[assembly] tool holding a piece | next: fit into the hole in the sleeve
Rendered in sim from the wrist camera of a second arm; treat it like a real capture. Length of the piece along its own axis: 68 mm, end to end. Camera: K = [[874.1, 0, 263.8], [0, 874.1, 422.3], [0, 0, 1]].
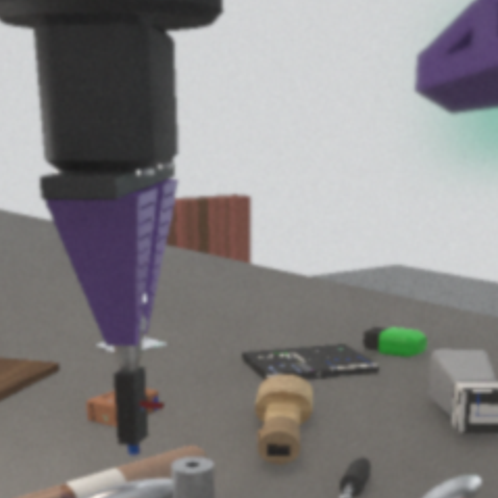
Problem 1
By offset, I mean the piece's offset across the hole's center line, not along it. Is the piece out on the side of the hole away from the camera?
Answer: Yes
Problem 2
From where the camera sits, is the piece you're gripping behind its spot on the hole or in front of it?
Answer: Behind
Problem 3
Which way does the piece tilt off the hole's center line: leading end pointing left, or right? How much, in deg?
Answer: 0 degrees
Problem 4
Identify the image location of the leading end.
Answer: (134, 453)
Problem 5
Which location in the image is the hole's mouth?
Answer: (192, 464)
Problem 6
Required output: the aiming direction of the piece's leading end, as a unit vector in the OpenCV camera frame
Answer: [0.00, 0.94, 0.33]
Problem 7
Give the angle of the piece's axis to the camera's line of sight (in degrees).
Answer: 69 degrees
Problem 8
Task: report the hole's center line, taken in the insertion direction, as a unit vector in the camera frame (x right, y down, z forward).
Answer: [0.00, 0.94, 0.33]
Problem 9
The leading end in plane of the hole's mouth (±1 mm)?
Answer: Yes
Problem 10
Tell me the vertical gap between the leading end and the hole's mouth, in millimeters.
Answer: 0.1 mm
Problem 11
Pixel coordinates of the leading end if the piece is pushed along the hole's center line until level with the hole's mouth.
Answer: (134, 453)
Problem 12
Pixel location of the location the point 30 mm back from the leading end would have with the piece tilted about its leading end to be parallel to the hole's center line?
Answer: (129, 367)
